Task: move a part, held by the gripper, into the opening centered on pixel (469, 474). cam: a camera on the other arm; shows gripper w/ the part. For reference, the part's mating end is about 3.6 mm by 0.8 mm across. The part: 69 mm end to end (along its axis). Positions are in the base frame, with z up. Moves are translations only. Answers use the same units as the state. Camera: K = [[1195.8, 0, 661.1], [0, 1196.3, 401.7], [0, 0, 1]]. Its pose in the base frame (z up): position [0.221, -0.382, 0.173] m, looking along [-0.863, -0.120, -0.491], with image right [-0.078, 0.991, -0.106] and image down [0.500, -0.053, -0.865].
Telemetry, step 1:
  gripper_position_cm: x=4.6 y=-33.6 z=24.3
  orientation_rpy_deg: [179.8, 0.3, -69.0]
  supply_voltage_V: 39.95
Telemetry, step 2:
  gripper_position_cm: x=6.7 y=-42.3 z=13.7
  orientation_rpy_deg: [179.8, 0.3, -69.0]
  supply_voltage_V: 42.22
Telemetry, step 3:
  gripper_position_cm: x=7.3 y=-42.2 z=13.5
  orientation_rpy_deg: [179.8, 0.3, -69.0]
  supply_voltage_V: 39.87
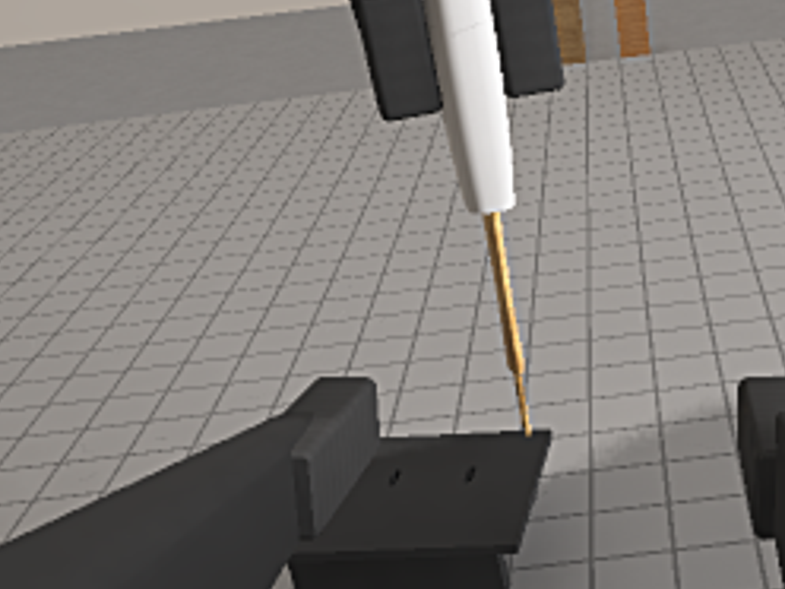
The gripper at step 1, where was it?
x=4.6 y=-33.6 z=24.3
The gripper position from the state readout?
x=7.3 y=-42.2 z=13.5
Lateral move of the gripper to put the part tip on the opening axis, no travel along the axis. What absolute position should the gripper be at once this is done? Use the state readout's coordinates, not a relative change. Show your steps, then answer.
Now at x=7.3 y=-42.2 z=13.5
Move by x=0.2 y=-0.9 z=0.0
x: 7.3 + 0.2 = 7.5
y: -42.2 - 0.9 = -43.1
z: 13.5 + 0.0 = 13.5
=> x=7.5 y=-43.1 z=13.5
